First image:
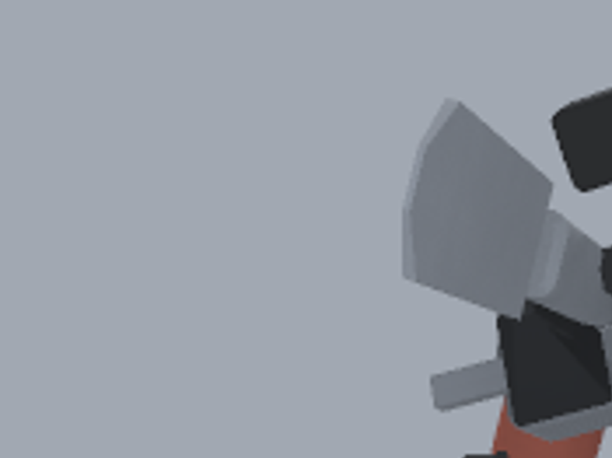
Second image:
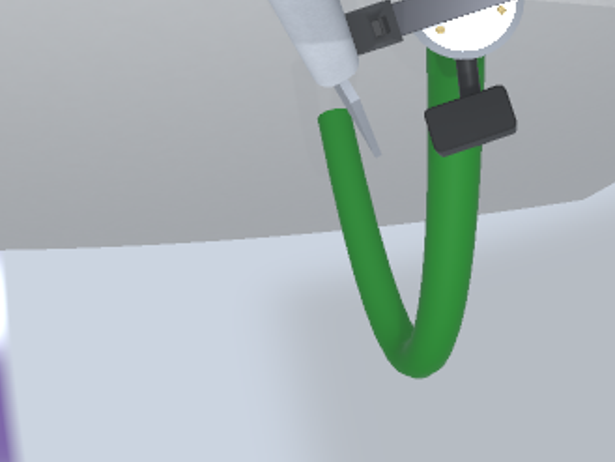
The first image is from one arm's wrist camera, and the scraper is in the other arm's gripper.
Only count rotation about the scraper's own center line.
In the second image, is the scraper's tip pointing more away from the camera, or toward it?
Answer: Away

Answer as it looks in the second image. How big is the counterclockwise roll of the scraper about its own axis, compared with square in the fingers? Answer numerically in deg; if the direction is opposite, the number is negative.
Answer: 28.4

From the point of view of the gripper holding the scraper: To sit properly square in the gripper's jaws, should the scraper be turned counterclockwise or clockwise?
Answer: Clockwise

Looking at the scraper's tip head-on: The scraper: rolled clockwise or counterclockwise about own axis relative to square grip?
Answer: Clockwise

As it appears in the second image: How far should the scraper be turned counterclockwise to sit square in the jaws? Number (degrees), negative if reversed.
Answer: -28.4
